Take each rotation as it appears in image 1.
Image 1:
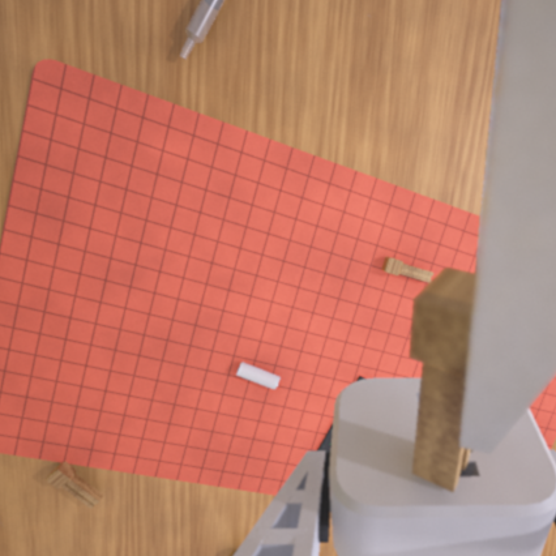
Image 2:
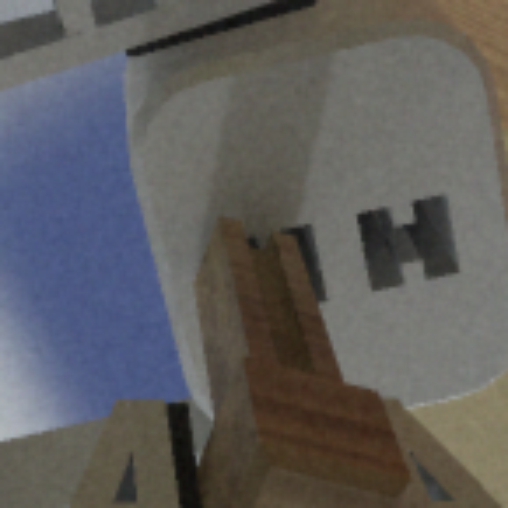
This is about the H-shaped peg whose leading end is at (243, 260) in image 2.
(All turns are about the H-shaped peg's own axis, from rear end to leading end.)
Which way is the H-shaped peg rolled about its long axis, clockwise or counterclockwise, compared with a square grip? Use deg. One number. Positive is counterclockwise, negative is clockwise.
-16
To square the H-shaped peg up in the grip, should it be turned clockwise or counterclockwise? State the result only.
Counterclockwise
